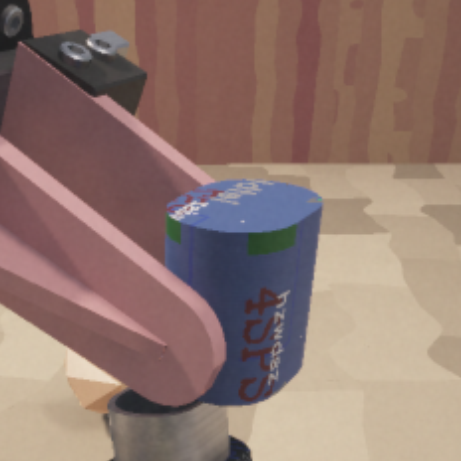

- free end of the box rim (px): (167, 392)
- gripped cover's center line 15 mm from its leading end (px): (240, 282)
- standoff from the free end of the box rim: 2.5 mm
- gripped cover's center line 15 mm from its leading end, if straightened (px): (229, 278)
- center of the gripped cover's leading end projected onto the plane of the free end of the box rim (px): (234, 383)

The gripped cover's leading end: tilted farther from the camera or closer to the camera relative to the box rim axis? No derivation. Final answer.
farther

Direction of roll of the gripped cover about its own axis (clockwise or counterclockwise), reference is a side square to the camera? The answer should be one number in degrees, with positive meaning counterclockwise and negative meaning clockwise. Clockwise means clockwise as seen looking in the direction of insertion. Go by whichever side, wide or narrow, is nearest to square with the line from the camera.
-26

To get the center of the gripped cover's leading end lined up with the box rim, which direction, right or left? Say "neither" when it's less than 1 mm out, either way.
left

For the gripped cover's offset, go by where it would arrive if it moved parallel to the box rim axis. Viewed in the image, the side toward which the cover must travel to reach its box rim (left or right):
Left

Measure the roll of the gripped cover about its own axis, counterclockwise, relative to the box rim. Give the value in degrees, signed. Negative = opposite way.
0
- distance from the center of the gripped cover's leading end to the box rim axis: 11.4 mm
